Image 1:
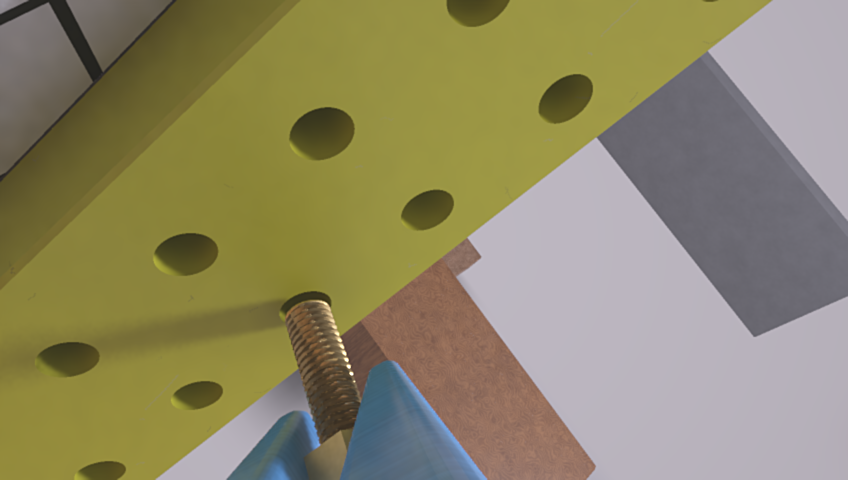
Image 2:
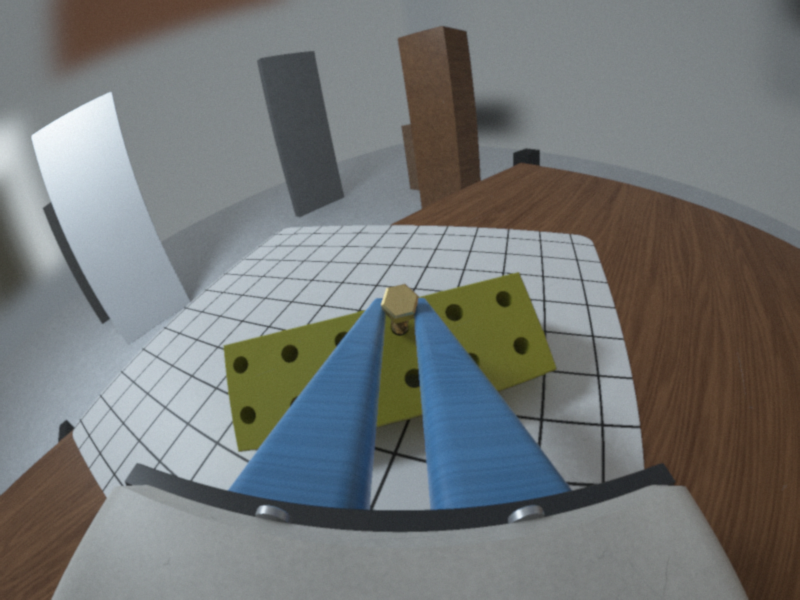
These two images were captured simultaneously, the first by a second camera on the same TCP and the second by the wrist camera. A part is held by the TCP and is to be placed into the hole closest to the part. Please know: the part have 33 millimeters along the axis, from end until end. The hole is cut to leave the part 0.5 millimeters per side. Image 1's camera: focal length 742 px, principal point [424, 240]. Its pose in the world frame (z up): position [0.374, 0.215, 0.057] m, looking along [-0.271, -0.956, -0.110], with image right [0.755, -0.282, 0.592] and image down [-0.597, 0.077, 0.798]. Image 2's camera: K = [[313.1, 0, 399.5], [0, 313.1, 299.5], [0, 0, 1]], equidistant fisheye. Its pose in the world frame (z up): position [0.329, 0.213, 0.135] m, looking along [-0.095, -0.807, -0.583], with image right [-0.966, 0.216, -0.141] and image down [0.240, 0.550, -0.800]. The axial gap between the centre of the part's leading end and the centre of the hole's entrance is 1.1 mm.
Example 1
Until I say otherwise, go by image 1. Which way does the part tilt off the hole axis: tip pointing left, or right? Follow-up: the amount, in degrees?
0°
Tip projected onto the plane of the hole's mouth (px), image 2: [399, 326]
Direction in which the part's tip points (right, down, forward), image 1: [-0.34, -0.71, 0.62]
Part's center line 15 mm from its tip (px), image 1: [330, 389]
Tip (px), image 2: [399, 325]
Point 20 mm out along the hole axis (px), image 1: [337, 410]
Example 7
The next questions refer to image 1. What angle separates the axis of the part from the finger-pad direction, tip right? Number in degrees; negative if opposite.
0
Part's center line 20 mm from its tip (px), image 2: [400, 311]
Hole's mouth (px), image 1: [305, 308]
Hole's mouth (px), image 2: [399, 326]
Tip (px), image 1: [307, 314]
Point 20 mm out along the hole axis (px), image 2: [399, 312]
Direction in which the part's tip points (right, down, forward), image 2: [0.00, 0.37, 0.93]
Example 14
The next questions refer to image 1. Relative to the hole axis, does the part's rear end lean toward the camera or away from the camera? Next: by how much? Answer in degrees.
0°
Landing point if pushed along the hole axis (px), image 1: [305, 308]
